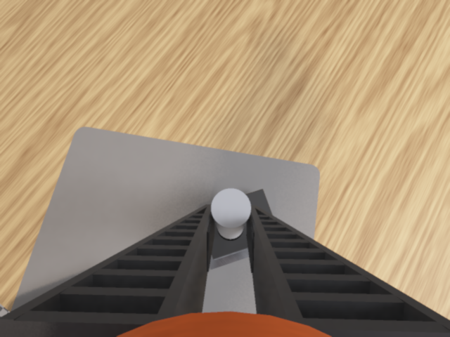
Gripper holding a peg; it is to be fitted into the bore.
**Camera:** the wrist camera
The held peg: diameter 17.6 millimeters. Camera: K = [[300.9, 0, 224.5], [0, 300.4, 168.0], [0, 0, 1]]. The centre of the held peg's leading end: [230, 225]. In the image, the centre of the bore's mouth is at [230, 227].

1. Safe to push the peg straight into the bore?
Yes. It's lined up and straight, so push it straight in.
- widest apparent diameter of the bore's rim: 27 px
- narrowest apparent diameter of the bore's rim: 26 px
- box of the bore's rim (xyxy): [217, 213, 243, 240]
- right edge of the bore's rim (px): [243, 227]
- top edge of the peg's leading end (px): [230, 212]
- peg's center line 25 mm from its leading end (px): [230, 220]
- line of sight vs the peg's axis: 6°
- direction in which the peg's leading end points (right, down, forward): [0.01, 0.29, 0.96]

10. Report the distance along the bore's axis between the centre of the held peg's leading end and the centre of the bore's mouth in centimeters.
Unclear when looking along the axis: about 0.40 to 2.60 cm. A look from the side would help.
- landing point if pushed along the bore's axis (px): [230, 227]
